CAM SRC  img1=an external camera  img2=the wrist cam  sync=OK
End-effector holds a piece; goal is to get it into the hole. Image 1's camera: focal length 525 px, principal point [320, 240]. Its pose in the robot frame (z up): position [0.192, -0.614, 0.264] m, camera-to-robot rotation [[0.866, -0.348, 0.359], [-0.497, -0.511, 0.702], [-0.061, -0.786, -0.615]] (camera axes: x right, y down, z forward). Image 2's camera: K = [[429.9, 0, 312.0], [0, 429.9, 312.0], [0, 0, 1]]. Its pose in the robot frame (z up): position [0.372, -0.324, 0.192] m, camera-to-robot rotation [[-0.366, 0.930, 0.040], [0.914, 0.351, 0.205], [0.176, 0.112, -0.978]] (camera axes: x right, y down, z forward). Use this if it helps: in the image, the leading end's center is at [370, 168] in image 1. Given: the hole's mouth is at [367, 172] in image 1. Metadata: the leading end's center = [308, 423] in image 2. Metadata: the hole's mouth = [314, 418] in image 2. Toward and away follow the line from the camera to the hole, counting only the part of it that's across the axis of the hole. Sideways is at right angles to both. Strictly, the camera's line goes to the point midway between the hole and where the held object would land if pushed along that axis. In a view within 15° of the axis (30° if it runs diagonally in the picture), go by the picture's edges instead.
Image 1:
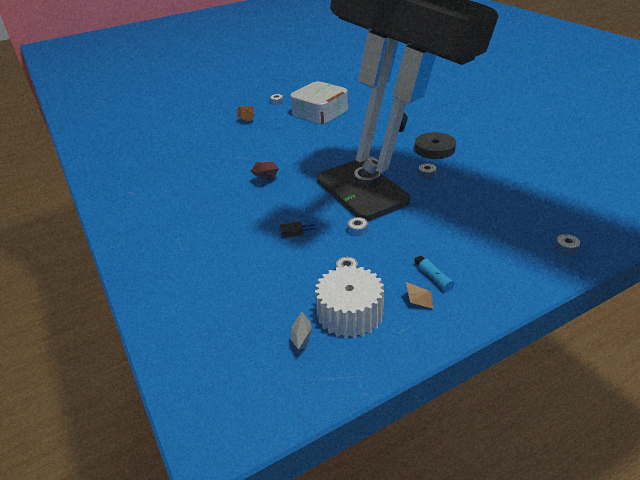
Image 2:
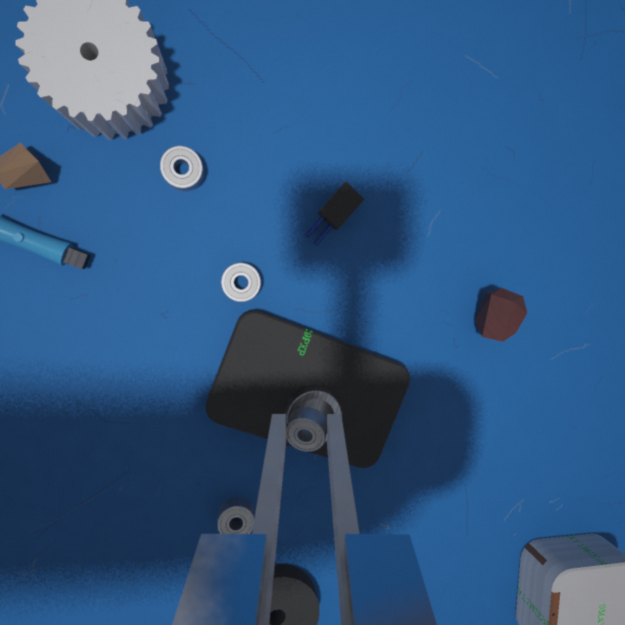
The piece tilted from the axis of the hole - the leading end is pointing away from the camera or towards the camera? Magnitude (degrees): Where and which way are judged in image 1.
3° towards

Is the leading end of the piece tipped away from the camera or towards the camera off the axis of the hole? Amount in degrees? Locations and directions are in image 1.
3° towards

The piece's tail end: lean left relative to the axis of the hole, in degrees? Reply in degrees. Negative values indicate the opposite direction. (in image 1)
-26

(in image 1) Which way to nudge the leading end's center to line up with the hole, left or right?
left

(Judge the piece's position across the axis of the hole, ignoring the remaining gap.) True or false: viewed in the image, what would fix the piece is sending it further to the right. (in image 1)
False

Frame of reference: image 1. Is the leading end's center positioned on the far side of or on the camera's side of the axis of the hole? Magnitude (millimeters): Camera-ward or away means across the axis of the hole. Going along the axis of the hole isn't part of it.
2 mm to the camera's side
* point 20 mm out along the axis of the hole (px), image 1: [367, 153]
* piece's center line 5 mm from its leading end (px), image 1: [373, 164]
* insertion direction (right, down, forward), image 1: [0.06, 0.79, 0.62]
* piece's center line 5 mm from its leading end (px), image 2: [306, 431]
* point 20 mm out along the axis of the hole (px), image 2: [324, 436]
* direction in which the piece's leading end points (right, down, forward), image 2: [0.17, -0.40, 0.90]
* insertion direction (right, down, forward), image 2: [-0.18, -0.11, 0.98]
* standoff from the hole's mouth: 5 mm
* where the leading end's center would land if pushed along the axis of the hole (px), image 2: [306, 419]
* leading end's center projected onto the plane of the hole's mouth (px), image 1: [370, 173]

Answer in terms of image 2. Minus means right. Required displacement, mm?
-3 mm

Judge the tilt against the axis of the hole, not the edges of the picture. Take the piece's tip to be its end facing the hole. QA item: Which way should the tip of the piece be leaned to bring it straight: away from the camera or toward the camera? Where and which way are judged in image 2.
The tip should be leaned 8° away from the camera.

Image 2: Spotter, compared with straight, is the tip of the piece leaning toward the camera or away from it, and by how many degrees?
Toward the camera, 8°
